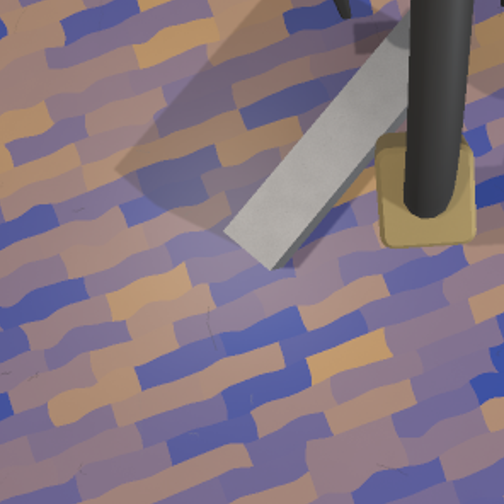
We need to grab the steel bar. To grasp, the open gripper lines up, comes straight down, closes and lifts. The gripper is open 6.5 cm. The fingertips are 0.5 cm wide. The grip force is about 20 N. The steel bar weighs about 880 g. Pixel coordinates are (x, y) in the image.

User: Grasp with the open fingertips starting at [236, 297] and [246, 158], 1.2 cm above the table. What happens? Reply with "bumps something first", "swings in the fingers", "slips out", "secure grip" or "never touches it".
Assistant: slips out
